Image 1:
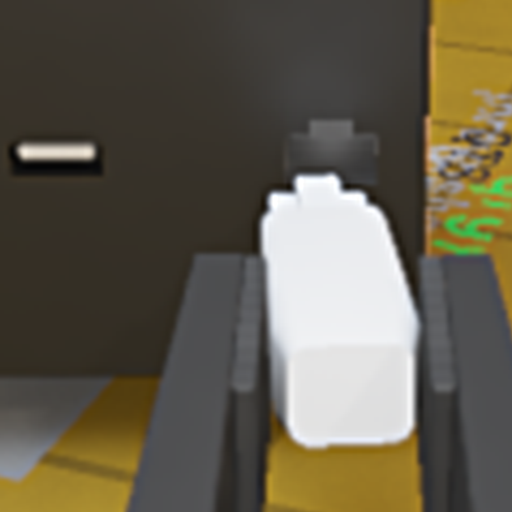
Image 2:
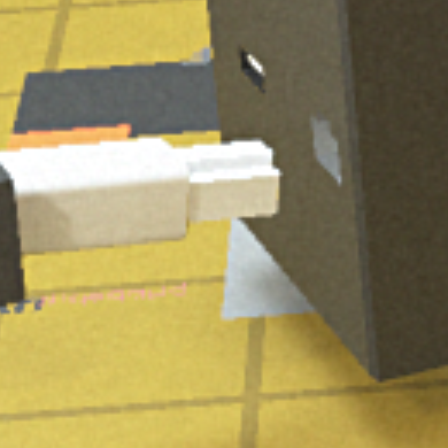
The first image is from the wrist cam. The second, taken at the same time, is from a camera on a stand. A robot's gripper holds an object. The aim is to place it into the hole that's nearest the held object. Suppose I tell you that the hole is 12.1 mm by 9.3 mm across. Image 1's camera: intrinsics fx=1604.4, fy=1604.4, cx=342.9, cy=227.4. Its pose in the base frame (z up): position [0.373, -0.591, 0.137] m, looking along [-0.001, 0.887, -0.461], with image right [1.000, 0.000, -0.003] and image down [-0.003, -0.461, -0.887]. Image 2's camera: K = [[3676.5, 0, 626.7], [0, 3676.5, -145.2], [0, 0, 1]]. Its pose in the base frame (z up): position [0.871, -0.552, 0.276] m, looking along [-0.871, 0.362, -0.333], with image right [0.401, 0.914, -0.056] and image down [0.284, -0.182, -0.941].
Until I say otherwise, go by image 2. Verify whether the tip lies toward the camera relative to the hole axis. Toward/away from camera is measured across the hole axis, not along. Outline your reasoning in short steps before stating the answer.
Image 2: tip at [264, 180], hole at [326, 149]
Image 1: tip at [316, 218], hole at [331, 160]
Let g be the gap along the axis, d the offset away from image 2's camera, and s the offset downward in image 2
s ≈ 2.6 mm
In image 2 it looks 10.2 mm out along the axis: 0.96 g + 0.27 d = 10.2
In image 1 it looks -1.8 mm across the axis (right is positive): -0.9 d + 0.44 s = -1.8
Solving: g = 9.7 mm, d = 3.3 mm
Answer: No

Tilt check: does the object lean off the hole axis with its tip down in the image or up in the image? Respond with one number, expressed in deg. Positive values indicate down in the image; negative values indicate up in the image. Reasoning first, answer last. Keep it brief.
Tip at [264, 180]
30 mm back along its center line: [80, 197]
If it were straight, that would be at [76, 222]
The difference has a component of 23.7 px up in the image
At about 6.64 px/mm, that's 23.7 / 6.64 = 3.6 mm
Its back end leans asin(3.6 / 30) = 7° that way, so its tip points down in the image
Answer: 7

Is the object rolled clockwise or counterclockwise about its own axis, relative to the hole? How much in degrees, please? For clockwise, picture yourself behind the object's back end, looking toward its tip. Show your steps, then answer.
Across its tip, its midline runs from [262, 207] to [266, 153]
Matched to the hole, that would run from [262, 207] to [266, 153]
So it's rolled about 0°
Answer: 0 deg

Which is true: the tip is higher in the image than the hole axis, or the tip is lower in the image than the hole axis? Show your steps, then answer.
Tip at [264, 180], hole at [326, 149]
Gap along the axis ≈ 9.7 mm
Pushed straight in, it lands at [324, 167]
Its miss has a component of 16.8 px down in the image
Scale that way ≈ 6.47 px/mm
Offset = 16.8 / 6.47 = 2.6 mm
Answer: Lower

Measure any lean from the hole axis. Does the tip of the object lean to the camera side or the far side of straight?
It leans to the far side, by 8°.

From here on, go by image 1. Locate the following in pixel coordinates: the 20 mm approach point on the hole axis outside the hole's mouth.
[330, 229]

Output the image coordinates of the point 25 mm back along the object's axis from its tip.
[329, 284]

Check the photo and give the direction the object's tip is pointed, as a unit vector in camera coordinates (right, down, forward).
[-0.07, -0.31, 0.95]

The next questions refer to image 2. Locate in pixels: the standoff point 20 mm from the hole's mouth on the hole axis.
[202, 177]

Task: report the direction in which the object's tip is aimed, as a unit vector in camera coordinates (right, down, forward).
[0.88, -0.04, 0.48]

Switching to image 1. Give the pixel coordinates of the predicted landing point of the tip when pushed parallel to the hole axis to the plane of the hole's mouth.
[317, 185]

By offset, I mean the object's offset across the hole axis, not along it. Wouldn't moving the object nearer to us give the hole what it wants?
Yes

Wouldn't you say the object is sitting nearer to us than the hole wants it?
No

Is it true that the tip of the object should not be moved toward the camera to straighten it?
No

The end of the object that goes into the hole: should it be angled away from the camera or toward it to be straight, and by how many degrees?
Toward the camera, 10°
